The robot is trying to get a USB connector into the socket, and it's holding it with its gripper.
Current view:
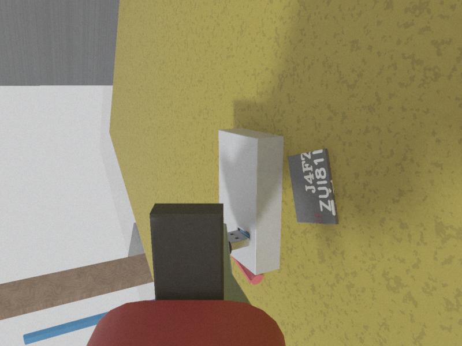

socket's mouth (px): (243, 234)
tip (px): (243, 237)
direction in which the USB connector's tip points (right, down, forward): [0.87, -0.14, 0.47]
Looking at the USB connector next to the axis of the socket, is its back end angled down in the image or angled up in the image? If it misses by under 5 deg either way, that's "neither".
neither
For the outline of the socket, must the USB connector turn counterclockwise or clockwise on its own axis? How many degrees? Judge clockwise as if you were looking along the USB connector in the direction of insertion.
counterclockwise, 3 deg
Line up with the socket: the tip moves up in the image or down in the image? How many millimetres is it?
up, 1.5 mm
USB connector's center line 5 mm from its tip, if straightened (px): (235, 239)
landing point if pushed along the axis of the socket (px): (246, 236)
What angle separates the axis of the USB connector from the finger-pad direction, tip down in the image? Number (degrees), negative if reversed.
0
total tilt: 2 deg
